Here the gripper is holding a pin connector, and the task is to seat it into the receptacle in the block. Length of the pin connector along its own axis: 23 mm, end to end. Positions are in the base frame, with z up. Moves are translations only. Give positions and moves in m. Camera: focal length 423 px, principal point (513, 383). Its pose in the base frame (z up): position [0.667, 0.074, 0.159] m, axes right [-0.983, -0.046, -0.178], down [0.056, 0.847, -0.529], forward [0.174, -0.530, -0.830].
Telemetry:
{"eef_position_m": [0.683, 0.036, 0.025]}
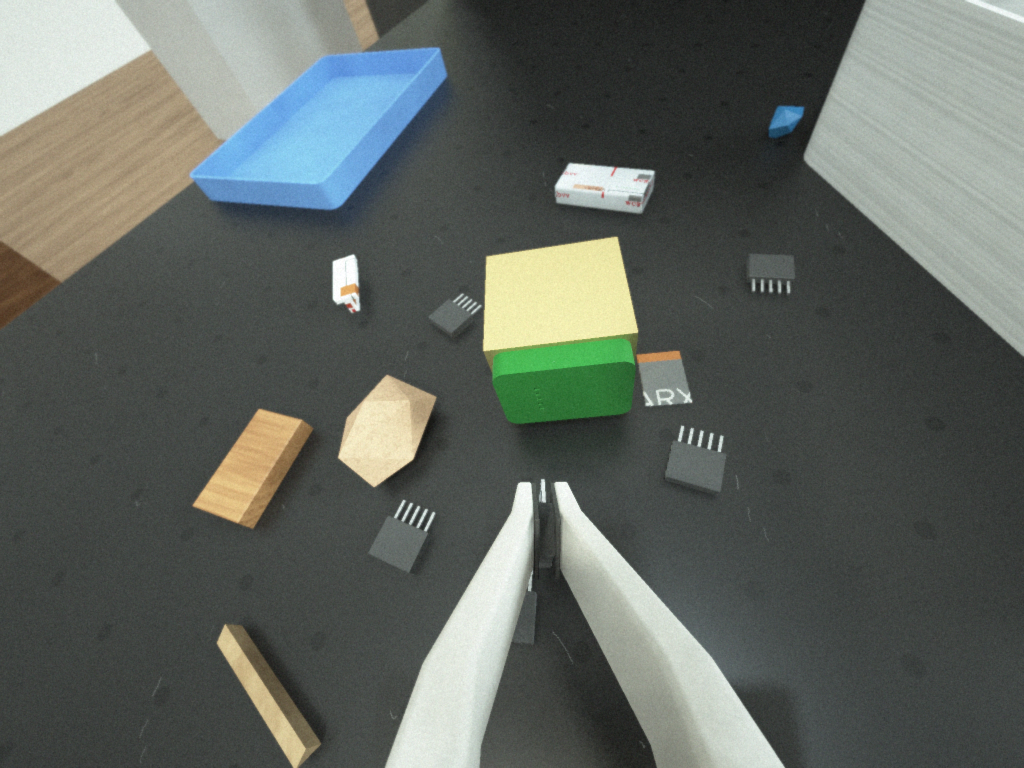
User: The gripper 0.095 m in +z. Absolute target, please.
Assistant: [0.683, 0.036, 0.120]
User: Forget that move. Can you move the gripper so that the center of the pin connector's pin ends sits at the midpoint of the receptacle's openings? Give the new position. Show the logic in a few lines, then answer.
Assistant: Now at [0.683, 0.036, 0.025]
Move by [0.001, -0.034, -0.001]
x: 0.683 + 0.001 = 0.684
y: 0.036 - 0.034 = 0.002
z: 0.025 - 0.001 = 0.024
Answer: [0.684, 0.002, 0.024]
